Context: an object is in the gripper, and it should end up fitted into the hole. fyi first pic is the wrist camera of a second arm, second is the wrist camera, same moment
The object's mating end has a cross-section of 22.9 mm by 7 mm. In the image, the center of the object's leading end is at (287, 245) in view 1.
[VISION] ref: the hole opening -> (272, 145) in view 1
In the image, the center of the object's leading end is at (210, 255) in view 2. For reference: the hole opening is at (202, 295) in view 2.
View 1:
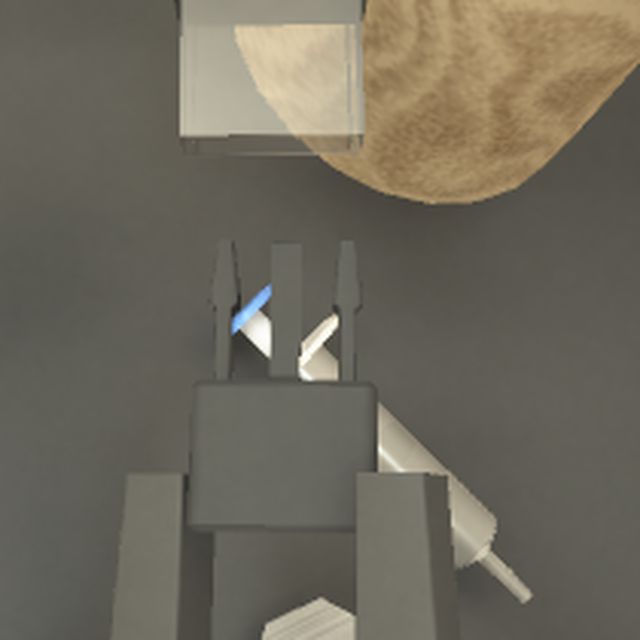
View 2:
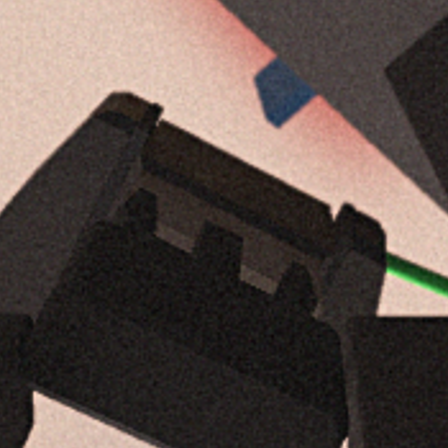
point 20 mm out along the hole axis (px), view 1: (273, 277)
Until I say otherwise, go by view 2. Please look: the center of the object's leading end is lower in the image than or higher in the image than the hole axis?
higher
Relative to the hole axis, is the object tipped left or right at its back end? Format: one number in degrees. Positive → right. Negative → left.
1
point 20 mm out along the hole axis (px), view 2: (189, 347)
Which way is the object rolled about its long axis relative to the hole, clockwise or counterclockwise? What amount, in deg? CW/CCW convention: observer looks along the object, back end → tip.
counterclockwise, 1 deg
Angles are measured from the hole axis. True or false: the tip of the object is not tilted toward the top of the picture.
False
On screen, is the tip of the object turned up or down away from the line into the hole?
up
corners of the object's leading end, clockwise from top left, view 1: (218, 239), (355, 241), (353, 251), (221, 250)
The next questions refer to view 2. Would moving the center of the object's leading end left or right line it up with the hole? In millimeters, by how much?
left, 1.9 mm
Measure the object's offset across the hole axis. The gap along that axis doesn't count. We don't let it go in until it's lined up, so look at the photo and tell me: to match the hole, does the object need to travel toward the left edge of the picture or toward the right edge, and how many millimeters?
Toward the left edge, 1.9 mm
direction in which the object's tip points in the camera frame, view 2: [-0.05, -0.13, 0.99]
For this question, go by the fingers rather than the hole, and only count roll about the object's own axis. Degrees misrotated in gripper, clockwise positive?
+26°
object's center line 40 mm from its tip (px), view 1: (283, 520)
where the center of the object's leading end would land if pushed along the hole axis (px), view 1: (285, 160)
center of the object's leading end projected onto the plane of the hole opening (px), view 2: (218, 227)
